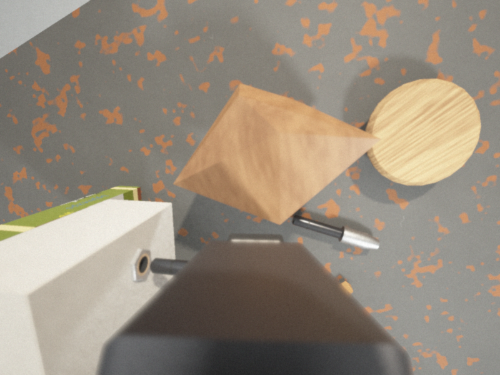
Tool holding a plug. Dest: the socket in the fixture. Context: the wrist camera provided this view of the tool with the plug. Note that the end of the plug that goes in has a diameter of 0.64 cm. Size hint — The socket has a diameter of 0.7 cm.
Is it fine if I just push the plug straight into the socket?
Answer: Yes. It's lined up and straight, so slide it straight in.
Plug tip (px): [152, 265]
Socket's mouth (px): [143, 264]
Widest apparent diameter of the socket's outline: 18 px
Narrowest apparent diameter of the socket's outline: 9 px
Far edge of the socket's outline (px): [147, 264]
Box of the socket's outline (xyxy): [138, 256, 148, 273]
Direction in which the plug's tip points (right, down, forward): [-0.99, -0.04, 0.15]
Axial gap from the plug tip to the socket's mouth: 4.4 mm
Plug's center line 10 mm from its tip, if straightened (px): [175, 267]
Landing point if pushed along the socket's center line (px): [143, 264]
